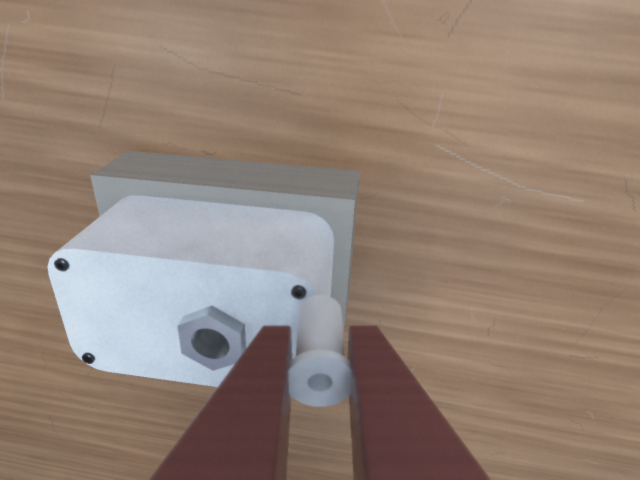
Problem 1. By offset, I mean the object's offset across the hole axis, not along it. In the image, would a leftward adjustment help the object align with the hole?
Yes

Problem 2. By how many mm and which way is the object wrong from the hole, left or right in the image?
24.6 mm right

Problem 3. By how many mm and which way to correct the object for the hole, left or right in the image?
24.6 mm left

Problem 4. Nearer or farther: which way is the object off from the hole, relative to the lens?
Nearer

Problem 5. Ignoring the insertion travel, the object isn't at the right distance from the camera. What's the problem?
It's too close to the camera.

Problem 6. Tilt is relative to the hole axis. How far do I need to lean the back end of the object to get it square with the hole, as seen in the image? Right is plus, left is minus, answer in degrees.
-8°

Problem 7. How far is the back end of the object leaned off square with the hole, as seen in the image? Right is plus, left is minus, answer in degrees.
8°

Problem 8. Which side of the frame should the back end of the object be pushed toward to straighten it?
Left
